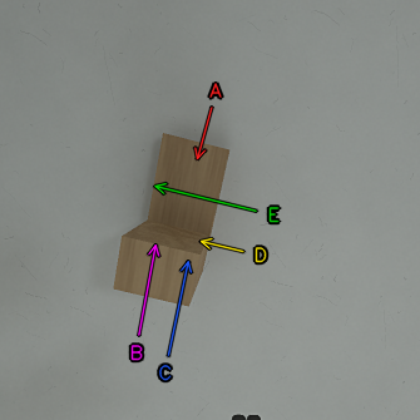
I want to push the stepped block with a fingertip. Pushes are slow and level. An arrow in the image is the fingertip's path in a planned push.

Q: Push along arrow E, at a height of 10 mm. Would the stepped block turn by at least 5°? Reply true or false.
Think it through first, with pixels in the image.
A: The push goes from [256, 210] to [155, 186].
In the image, it goes mostly left.
The center of mass is at [175, 233]. Projected to the push's height, it's at [179, 228].
The push's line passes above the center of mass.
Pushing left, above the center of mass, turns it counterclockwise.
Answer: true
